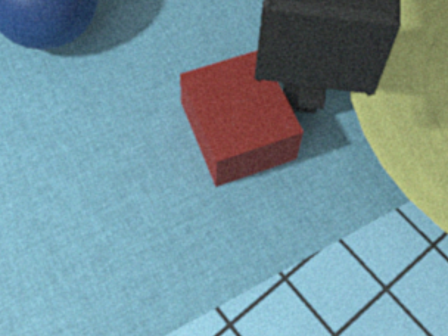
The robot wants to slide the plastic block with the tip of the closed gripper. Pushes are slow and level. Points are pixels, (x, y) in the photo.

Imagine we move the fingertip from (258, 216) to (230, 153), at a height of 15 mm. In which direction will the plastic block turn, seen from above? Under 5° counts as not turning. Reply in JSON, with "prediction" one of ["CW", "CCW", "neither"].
{"prediction": "CW"}
